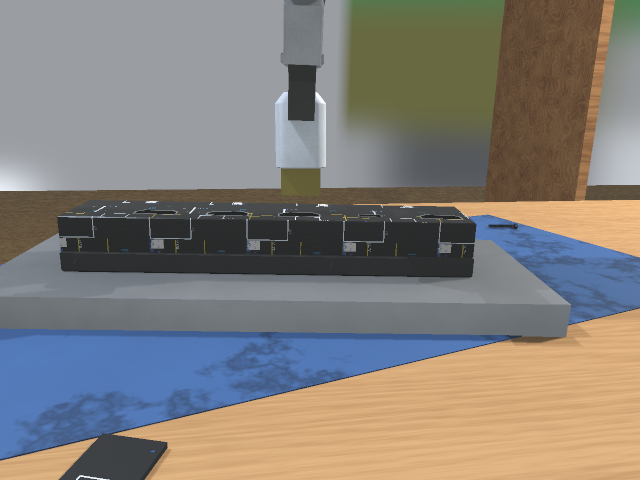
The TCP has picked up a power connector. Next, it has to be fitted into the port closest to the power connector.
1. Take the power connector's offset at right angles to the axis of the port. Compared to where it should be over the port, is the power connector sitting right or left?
right
